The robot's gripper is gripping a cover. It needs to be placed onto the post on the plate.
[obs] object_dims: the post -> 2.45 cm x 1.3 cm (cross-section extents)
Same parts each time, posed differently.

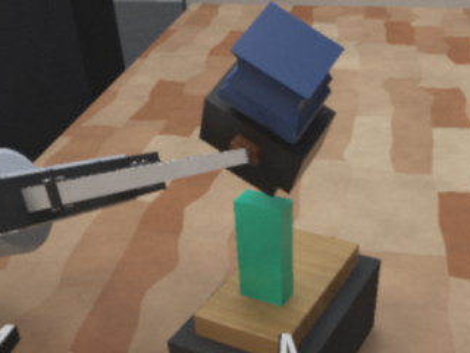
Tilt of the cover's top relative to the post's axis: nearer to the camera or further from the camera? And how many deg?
30.2° nearer

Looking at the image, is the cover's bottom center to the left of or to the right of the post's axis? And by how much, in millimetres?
3.5 mm left

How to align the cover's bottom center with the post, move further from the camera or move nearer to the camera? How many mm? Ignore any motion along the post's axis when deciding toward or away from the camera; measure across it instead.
1.9 mm nearer

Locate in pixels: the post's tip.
(263, 200)

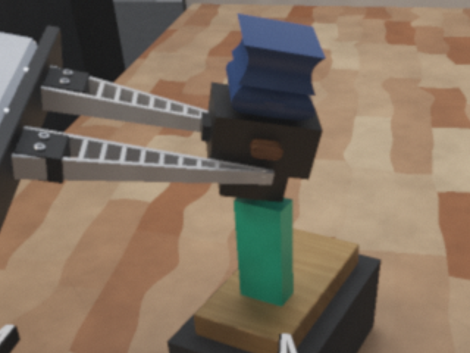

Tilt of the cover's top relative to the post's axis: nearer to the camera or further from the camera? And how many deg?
7.2° nearer

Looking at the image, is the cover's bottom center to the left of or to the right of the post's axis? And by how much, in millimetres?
5.9 mm left

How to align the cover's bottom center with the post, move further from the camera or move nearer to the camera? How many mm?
3.7 mm nearer

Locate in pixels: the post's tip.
(263, 200)

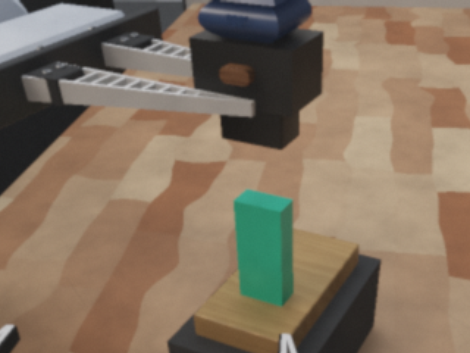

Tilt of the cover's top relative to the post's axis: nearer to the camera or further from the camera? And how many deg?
0.0°

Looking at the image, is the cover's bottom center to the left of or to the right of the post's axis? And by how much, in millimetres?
0.0 mm

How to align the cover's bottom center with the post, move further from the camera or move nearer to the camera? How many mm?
0.0 mm

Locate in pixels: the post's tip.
(263, 200)

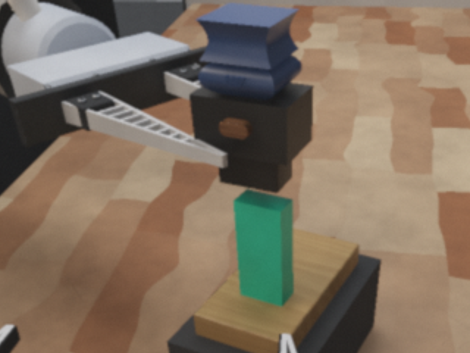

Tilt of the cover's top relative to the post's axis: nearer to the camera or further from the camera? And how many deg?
0.0°

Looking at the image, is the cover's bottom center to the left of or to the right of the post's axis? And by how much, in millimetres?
2.9 mm left

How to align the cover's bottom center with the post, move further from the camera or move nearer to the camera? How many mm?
6.1 mm nearer

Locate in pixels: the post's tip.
(263, 200)

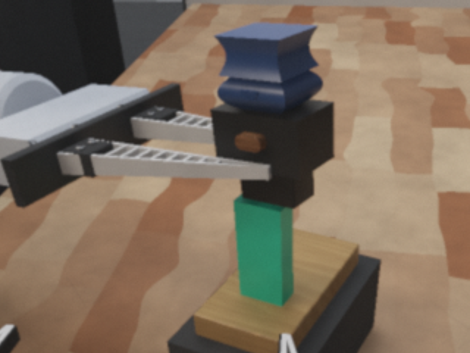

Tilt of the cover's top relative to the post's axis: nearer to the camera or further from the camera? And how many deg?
4.6° further

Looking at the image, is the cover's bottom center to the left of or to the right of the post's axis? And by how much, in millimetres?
6.9 mm right

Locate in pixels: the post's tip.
(263, 200)

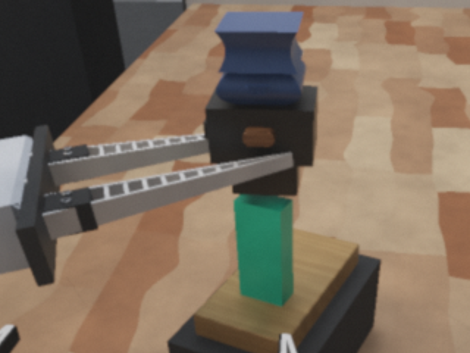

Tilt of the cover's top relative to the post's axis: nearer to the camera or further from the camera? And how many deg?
0.4° nearer

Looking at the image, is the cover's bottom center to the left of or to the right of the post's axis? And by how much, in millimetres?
1.9 mm right

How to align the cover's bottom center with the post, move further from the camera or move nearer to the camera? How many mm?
2.6 mm nearer

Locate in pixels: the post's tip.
(263, 200)

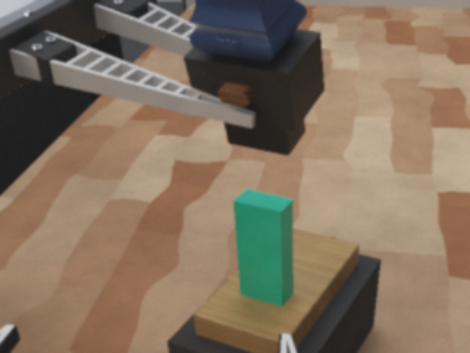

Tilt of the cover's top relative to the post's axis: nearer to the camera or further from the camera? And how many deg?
12.6° nearer

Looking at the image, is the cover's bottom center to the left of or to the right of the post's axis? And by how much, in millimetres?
2.6 mm right

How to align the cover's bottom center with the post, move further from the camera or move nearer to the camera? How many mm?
1.3 mm further

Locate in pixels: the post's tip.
(263, 200)

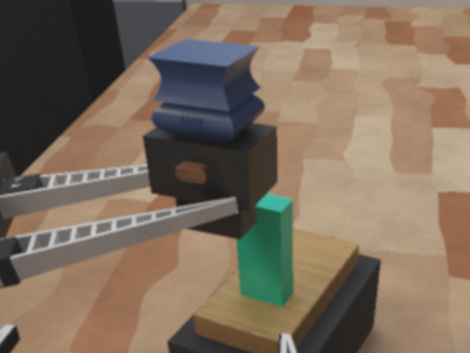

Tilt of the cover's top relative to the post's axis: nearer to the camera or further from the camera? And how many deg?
1.8° further

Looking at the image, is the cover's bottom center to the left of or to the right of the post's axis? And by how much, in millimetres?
20.6 mm left

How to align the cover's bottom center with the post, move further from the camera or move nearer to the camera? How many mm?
23.0 mm further

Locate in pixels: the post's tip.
(263, 200)
